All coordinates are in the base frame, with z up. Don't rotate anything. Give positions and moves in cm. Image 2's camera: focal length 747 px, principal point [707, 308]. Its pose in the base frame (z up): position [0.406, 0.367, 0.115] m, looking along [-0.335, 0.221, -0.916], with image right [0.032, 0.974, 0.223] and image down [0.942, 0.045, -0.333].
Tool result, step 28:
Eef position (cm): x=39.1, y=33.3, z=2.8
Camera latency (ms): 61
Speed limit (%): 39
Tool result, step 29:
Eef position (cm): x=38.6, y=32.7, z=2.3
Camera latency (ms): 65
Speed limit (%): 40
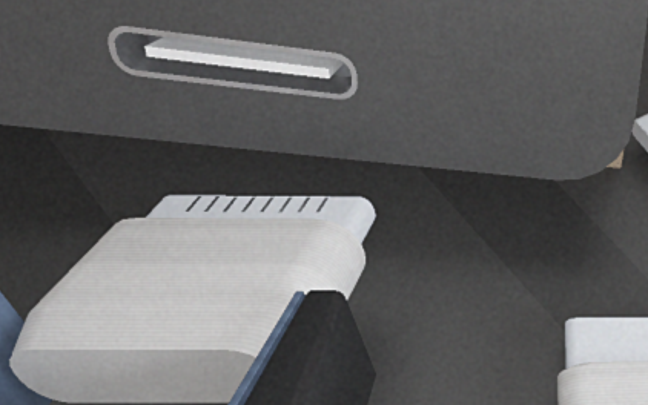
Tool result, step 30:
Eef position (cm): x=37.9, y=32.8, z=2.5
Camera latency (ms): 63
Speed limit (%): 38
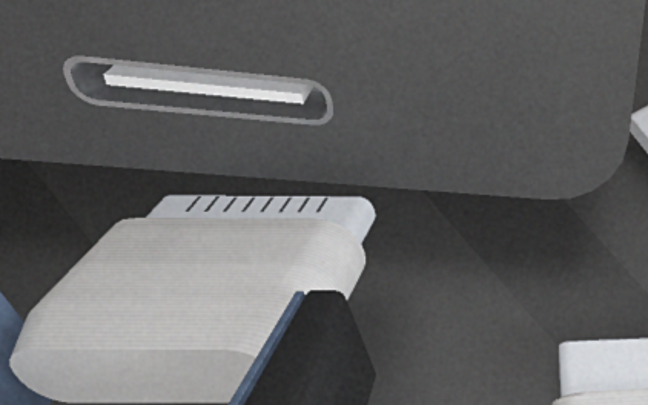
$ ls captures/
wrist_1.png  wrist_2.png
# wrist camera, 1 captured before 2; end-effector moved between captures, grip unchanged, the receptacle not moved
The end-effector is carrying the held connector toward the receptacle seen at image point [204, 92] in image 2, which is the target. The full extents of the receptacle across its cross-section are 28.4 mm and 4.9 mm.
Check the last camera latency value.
63 ms
